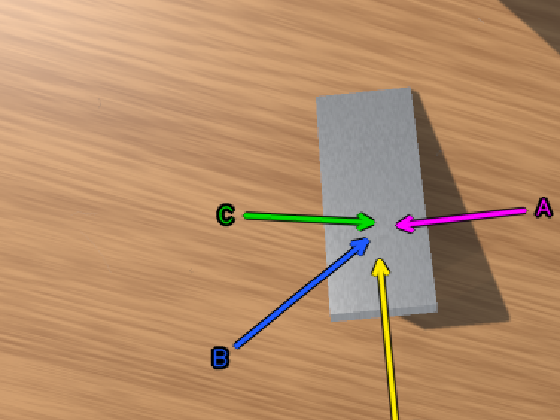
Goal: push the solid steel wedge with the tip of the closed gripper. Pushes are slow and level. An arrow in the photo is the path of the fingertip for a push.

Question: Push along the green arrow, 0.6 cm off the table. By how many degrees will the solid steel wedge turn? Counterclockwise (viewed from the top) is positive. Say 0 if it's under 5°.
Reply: 0
